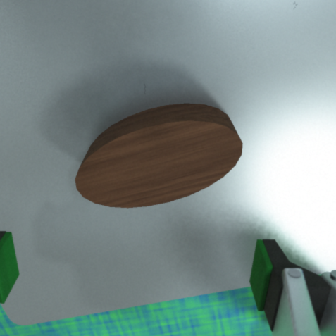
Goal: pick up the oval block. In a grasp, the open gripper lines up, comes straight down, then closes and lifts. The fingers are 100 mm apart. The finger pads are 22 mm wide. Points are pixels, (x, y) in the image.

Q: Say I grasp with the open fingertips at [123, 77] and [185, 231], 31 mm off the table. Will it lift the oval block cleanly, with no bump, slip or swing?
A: Yes.
